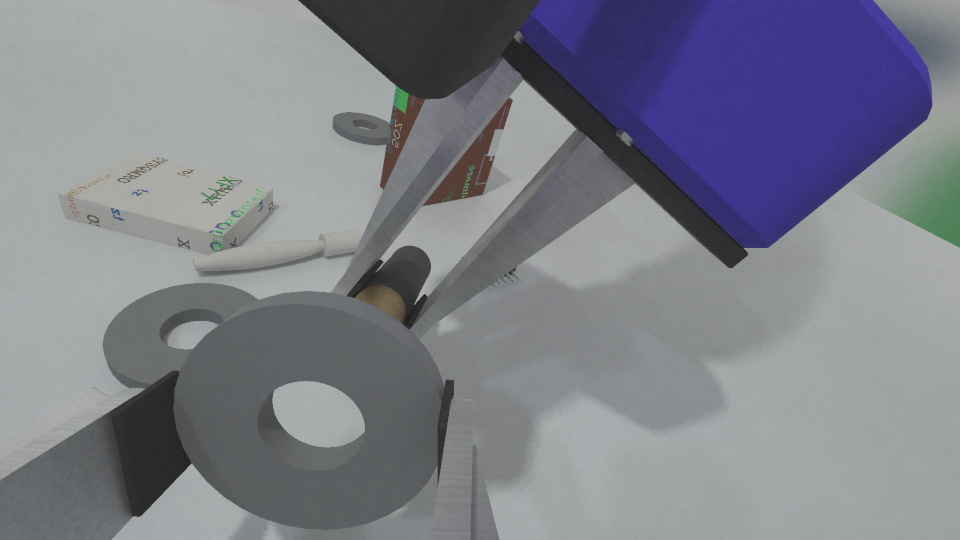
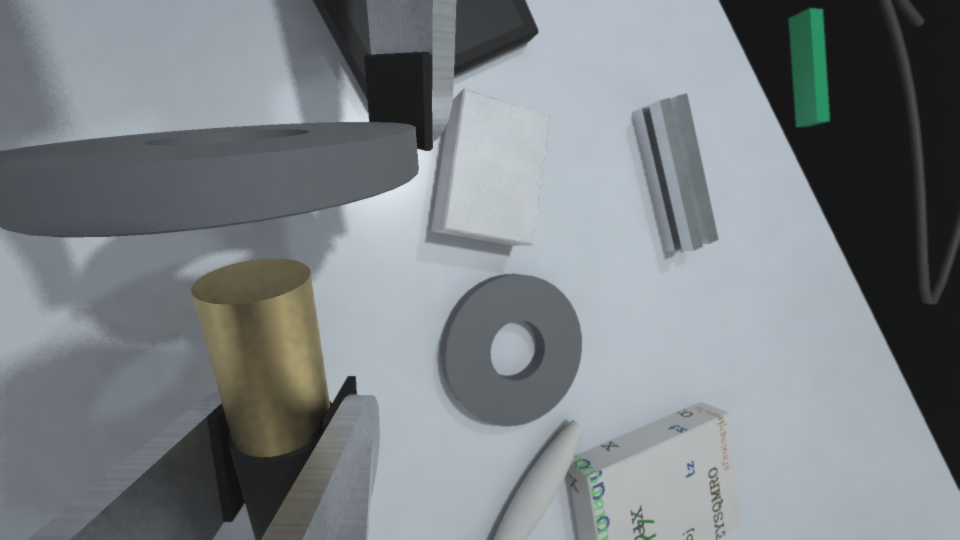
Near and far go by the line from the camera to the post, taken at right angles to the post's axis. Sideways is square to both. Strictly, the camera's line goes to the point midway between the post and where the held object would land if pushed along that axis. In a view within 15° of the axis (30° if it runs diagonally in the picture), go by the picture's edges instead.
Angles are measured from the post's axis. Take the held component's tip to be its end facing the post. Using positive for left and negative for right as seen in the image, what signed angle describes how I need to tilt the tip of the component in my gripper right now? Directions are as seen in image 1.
-3°
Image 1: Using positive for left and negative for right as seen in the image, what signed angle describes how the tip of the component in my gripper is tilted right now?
3°
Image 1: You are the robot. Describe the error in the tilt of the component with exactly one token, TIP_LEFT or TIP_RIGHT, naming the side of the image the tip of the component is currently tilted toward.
TIP_LEFT
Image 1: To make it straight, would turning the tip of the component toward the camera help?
No
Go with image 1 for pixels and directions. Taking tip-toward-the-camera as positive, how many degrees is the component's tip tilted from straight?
2 degrees
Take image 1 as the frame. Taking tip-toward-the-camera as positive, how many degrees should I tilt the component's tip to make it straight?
-2 degrees
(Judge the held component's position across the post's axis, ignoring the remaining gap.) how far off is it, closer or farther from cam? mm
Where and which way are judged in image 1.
farther, 7.3 mm
